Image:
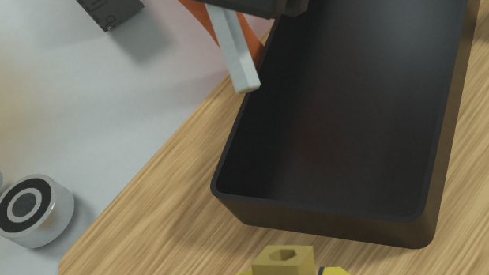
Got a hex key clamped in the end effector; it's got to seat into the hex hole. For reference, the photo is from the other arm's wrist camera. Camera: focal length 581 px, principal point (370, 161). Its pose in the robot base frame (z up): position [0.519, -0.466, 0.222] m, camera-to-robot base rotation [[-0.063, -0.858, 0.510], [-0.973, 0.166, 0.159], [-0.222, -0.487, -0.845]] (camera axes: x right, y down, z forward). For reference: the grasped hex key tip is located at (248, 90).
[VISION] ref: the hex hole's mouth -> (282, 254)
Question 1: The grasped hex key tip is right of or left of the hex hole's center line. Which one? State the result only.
Left

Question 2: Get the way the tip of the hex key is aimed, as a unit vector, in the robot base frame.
[-0.81, -0.15, -0.56]

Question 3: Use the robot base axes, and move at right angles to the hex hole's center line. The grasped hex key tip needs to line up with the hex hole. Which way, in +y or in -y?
-y

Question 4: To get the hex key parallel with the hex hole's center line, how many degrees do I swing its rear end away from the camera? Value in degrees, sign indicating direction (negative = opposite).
-15.6

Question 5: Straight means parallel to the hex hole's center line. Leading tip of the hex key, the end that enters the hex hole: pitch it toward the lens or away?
Away

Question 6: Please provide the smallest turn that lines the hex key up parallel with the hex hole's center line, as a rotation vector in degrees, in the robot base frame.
[11, -11, -12]

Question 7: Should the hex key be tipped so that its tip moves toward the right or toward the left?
Its tip should move toward the left.

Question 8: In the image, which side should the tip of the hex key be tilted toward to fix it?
Left

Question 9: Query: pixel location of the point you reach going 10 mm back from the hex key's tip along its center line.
(226, 26)

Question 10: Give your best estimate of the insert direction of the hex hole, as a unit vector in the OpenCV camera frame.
[0.07, 0.96, 0.26]

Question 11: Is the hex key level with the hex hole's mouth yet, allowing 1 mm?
No

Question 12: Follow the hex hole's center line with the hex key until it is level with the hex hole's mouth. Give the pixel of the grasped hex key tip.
(270, 256)

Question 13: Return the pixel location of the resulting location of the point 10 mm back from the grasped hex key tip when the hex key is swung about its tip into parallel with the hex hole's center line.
(240, 22)
